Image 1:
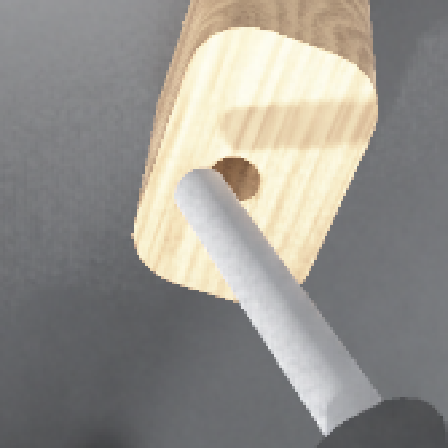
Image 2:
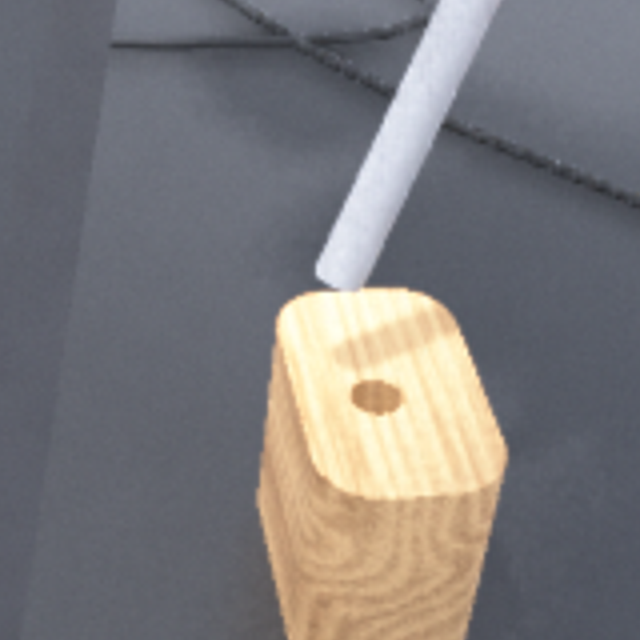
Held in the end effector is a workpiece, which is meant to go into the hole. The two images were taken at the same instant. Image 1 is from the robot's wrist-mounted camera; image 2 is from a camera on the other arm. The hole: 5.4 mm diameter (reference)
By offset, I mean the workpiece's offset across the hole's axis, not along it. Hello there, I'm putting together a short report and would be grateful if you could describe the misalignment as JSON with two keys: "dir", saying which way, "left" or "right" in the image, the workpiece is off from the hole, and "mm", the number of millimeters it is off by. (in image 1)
{"dir": "left", "mm": 3}
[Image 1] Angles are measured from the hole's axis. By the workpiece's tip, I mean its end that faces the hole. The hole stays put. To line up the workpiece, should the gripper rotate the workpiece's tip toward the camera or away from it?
Rotate the tip 5.1° toward the camera.
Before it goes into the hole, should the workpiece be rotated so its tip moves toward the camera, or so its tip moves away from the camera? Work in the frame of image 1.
It should be rotated so its tip moves toward the camera.
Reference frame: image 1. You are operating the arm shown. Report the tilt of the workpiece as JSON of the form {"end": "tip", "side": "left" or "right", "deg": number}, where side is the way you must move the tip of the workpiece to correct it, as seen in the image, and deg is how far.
{"end": "tip", "side": "right", "deg": 21.6}
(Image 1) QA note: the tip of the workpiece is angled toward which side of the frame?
Left
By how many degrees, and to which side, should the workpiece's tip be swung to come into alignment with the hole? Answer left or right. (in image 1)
21.6 degrees, right
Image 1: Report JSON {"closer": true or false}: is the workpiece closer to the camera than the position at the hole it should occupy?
{"closer": true}
